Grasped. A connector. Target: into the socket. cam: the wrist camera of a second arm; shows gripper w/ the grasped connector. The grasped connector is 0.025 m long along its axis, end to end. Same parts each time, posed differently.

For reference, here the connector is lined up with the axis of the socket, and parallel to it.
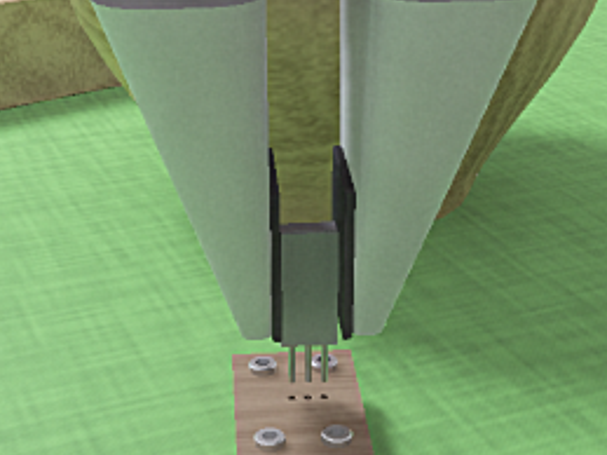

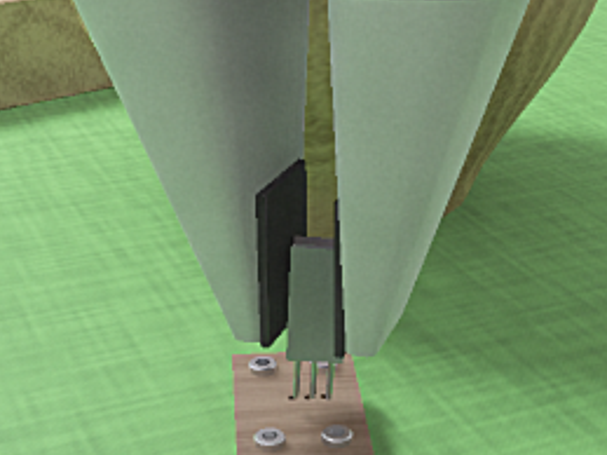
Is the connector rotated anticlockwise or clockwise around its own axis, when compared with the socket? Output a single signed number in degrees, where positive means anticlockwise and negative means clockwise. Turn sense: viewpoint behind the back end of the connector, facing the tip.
-6
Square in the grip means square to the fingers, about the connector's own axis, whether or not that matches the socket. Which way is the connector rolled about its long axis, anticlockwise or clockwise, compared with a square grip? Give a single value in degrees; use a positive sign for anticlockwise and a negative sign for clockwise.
17
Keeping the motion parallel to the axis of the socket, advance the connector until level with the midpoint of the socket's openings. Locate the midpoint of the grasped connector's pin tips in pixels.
x=312, y=410

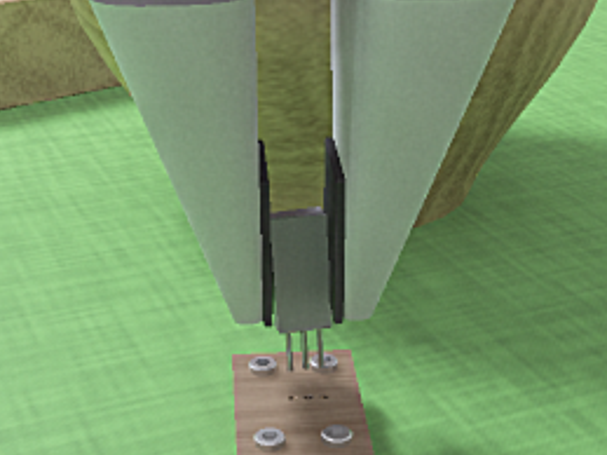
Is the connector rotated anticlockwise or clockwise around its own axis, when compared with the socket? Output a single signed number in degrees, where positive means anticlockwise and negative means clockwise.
7
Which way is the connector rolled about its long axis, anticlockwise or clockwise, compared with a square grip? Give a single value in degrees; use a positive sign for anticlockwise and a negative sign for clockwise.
7
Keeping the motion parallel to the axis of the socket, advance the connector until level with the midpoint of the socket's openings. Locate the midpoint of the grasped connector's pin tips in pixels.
x=306, y=378

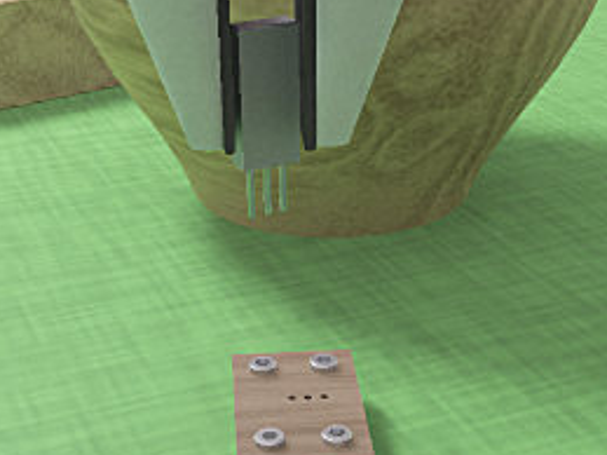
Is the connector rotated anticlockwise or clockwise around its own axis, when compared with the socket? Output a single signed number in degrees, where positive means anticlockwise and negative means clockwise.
23
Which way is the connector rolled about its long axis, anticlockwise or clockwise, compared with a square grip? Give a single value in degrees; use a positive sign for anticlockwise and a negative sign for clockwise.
23
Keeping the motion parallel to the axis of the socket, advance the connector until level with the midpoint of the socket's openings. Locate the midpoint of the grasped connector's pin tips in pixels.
x=273, y=394
